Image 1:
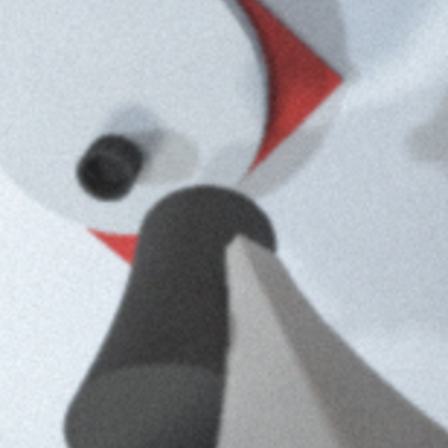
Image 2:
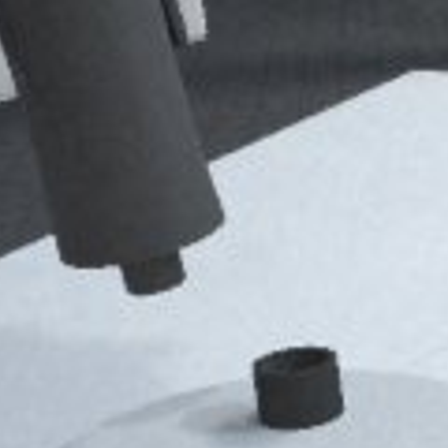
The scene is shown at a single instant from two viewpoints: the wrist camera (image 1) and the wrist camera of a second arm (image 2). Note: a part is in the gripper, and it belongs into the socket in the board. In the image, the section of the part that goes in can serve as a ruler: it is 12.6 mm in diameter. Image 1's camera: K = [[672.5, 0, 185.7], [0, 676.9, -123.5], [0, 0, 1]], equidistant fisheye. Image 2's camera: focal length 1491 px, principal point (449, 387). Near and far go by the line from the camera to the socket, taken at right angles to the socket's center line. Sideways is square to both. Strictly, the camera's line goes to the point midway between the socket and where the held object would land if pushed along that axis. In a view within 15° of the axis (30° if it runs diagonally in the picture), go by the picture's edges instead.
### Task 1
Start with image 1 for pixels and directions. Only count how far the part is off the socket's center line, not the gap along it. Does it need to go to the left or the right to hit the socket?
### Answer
left
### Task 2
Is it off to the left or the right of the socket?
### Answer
right
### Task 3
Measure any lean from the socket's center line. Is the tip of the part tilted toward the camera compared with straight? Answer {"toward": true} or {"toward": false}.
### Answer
{"toward": false}
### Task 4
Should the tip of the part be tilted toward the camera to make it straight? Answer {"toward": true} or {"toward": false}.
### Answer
{"toward": true}
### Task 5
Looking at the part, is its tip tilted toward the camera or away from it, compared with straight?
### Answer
away
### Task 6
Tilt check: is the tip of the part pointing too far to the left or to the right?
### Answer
left
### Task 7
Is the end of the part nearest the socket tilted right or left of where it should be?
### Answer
left
